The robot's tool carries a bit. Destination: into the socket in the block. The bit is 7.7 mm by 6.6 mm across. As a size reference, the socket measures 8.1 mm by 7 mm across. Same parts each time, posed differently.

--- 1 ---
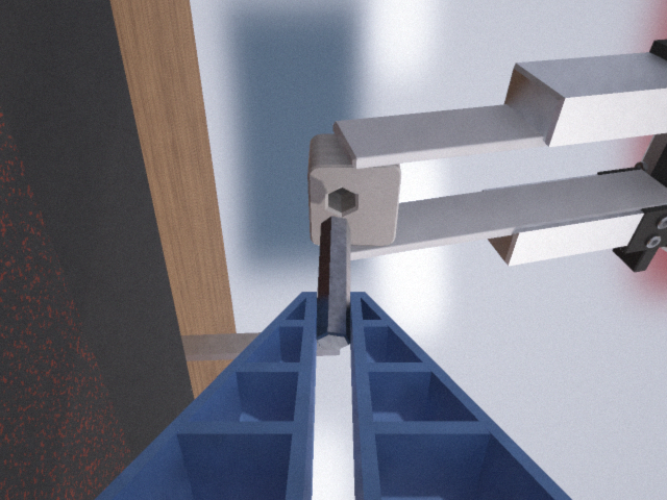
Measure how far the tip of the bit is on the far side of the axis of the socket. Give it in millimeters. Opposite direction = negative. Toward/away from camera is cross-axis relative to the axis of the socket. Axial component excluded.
1.6

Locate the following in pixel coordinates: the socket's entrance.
x=341, y=202

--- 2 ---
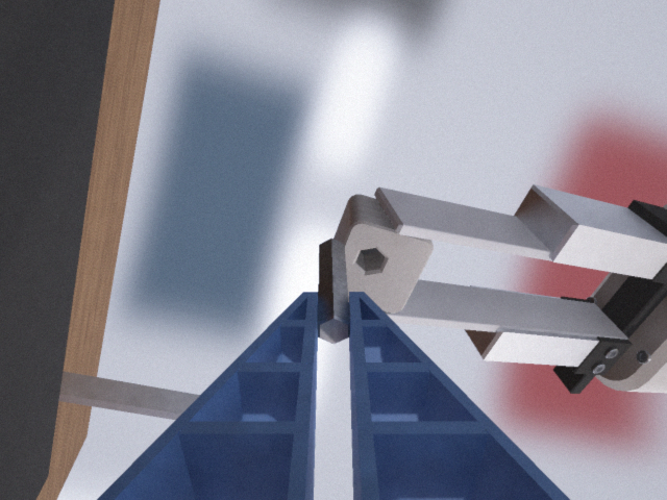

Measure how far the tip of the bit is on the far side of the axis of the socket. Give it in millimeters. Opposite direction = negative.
-5.7

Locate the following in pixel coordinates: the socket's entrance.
x=370, y=261

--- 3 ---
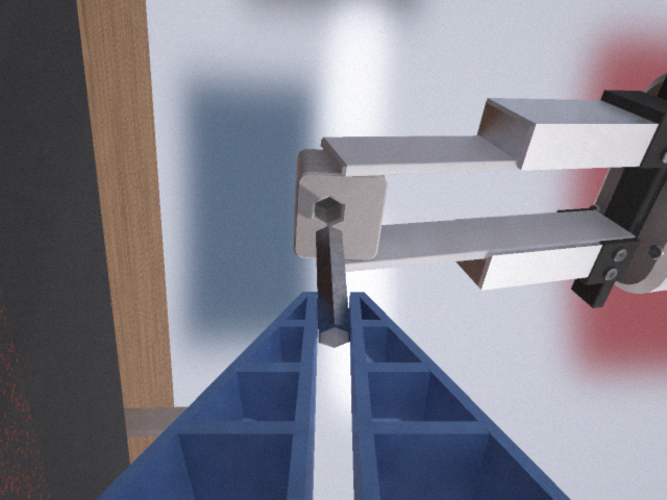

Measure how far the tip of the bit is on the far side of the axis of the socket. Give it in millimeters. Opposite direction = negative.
3.1

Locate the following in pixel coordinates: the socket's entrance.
x=328, y=211
